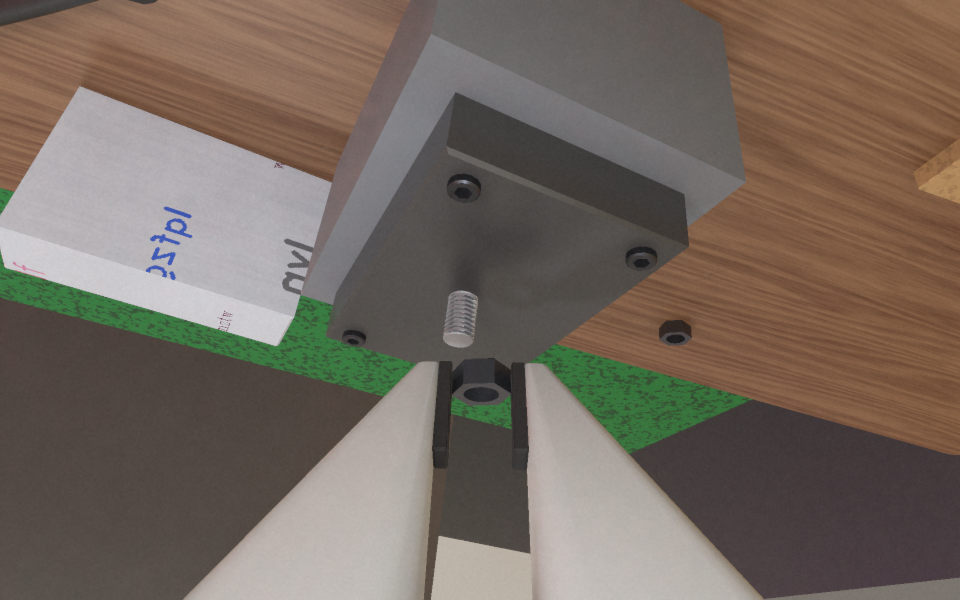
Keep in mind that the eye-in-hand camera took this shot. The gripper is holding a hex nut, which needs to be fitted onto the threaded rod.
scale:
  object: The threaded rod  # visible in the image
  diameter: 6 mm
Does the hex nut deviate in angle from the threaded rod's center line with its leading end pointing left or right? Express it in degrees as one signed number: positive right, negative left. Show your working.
Leading end at (481, 369)
10 mm back along its center line: (480, 420)
If it were straight, that would be at (476, 420)
The difference has a component of 4.4 px right
At about 5.59 px/mm, that's 4.4 / 5.59 = 0.8 mm
Its tail end leans asin(0.8 / 10) = 5° that way, so its leading end points left
=> -5
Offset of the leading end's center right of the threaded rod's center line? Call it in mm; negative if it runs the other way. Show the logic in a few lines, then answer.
Leading end at (481, 369), threaded rod at (458, 340)
Gap along the axis ≈ 4.2 mm
Pushed straight on, it lands at (483, 349)
Its miss has a component of 26.6 px right
Scale that way ≈ 5.3 px/mm
Offset = 26.6 / 5.3 = 5.0 mm
=> +5.0
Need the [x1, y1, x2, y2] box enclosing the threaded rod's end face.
[442, 333, 473, 347]
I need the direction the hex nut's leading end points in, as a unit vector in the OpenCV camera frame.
[0.02, -0.84, 0.54]
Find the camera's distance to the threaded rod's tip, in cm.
12.3 cm
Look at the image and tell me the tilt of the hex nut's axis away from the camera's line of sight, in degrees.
64
